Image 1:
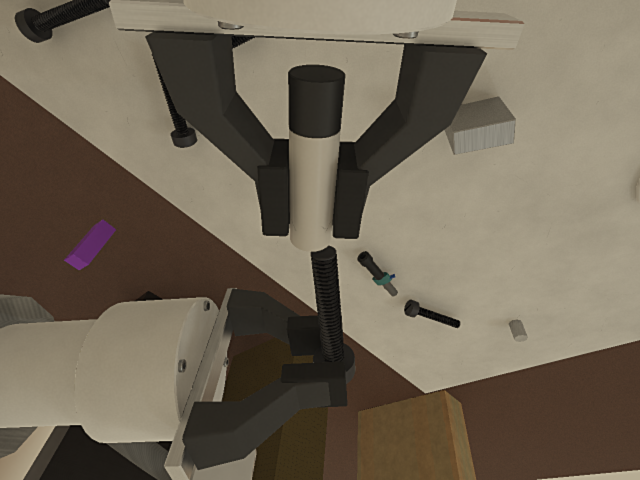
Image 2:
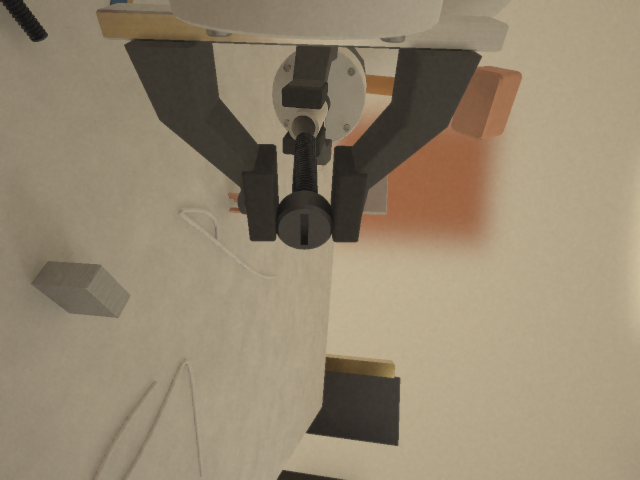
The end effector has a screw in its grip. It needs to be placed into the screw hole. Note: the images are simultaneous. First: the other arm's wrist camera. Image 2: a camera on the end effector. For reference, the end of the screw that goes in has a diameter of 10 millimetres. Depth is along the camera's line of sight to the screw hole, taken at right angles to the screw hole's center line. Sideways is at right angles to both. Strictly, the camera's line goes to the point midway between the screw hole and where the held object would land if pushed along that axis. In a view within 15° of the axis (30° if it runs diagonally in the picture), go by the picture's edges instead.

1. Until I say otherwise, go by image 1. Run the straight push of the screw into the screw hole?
No. Swing the screw's back end 8° left and 9° away from the camera, pivoting on its tip. Move the screw 5 mm left and 2 mm away from the camera. Then slide it straight in.
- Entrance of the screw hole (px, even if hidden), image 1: [310, 237]
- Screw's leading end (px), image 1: [323, 251]
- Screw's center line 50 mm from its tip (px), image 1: [332, 345]
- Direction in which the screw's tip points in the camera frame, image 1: [-0.09, -0.85, -0.52]
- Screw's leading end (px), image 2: [305, 141]
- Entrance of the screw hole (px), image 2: [303, 127]
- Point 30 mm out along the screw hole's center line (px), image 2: [291, 147]
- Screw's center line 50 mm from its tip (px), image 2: [304, 200]
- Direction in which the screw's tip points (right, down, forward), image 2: [-0.02, -0.64, 0.77]
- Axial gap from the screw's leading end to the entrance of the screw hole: 5 mm
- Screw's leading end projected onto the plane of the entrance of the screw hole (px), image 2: [307, 138]
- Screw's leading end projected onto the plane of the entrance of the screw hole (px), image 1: [324, 241]
